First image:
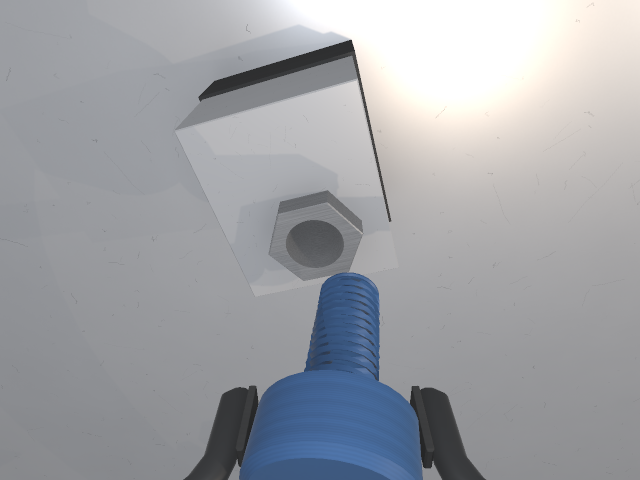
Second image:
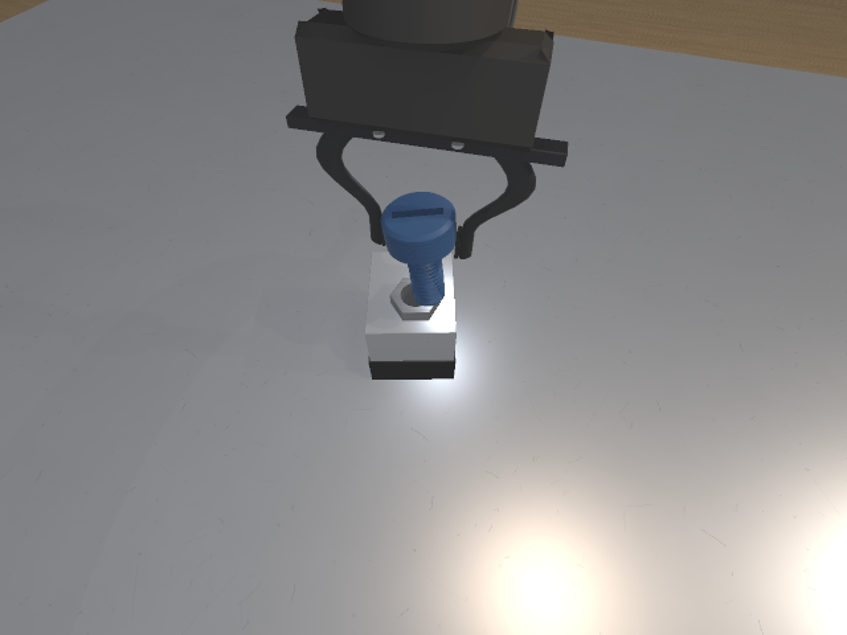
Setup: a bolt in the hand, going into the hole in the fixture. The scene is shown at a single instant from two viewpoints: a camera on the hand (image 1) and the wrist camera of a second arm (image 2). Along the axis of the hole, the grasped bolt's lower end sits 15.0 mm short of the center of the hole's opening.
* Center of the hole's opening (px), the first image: (314,244)
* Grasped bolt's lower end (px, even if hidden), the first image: (349,294)
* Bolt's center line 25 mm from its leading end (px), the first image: (343,353)
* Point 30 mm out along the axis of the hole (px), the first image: (311,304)
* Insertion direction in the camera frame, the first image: [0.02, -0.56, 0.83]
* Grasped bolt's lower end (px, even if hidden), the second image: (429,294)
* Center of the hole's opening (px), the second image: (415,294)
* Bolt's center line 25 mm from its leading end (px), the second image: (425,266)
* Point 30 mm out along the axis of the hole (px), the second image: (414,263)
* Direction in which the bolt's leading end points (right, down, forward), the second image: [0.11, 0.60, 0.79]
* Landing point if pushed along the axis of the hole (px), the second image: (429,309)
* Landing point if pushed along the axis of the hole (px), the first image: (348,266)

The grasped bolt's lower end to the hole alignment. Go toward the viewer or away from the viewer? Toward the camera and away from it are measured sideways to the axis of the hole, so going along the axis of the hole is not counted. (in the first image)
Toward

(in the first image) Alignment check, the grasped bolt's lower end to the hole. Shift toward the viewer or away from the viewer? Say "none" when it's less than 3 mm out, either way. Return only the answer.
Toward

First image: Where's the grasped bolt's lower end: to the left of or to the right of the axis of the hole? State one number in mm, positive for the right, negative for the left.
+11.7

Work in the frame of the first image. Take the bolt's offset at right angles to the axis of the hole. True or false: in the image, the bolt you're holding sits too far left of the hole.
False

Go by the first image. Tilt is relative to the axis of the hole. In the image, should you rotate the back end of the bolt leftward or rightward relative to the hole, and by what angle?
Rightward, 6.2°

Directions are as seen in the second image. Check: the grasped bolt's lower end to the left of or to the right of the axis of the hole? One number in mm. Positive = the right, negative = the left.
+8.9

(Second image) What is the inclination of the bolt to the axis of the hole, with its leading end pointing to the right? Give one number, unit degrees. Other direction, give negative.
+5.9

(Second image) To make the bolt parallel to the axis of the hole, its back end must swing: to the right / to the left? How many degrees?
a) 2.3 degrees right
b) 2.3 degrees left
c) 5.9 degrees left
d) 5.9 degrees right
d
